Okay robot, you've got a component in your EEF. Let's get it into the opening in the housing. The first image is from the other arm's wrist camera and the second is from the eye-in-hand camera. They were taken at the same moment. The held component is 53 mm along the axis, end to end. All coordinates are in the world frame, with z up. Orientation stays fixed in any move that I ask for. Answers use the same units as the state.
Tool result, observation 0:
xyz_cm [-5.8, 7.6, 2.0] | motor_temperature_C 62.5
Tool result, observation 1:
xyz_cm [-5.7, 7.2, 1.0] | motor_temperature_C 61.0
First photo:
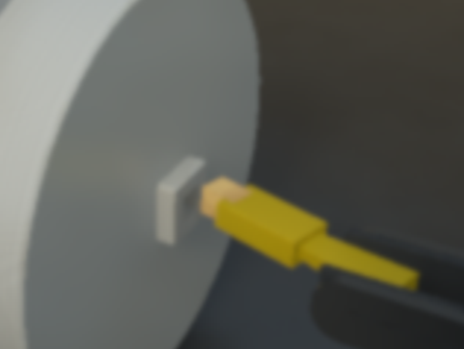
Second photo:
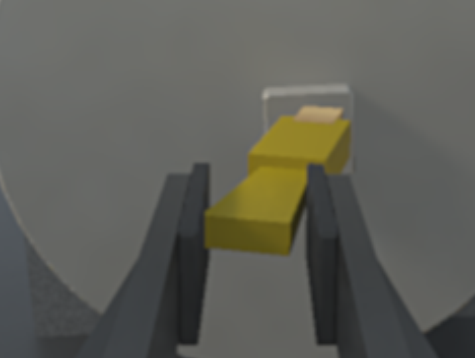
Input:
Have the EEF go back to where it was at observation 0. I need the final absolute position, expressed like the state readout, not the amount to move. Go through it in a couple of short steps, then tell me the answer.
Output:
Now at [-5.7, 7.2, 1.0]
Move by [-0.1, 0.4, 1.0]
x: -5.7 - 0.1 = -5.8
y: 7.2 + 0.4 = 7.6
z: 1.0 + 1.0 = 2.0
So: [-5.8, 7.6, 2.0]
